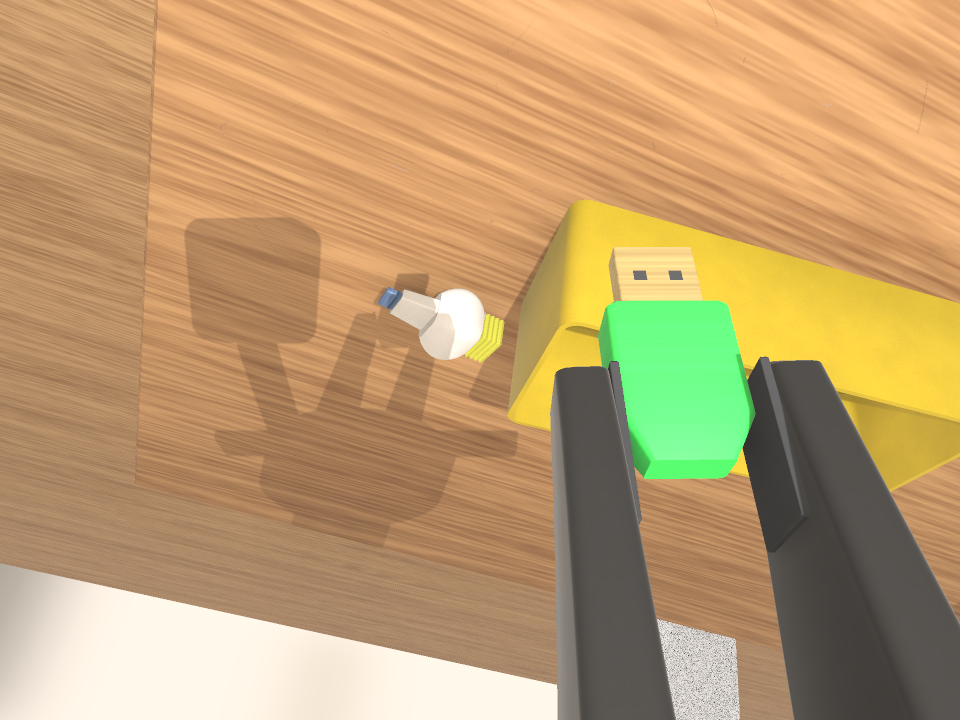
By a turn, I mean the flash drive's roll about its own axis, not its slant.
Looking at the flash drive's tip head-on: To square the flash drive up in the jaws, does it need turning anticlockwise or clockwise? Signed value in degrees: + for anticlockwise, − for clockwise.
-2
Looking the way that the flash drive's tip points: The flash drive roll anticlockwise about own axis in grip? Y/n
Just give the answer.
no
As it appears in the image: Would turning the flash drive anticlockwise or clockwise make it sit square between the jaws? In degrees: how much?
anticlockwise, 2°
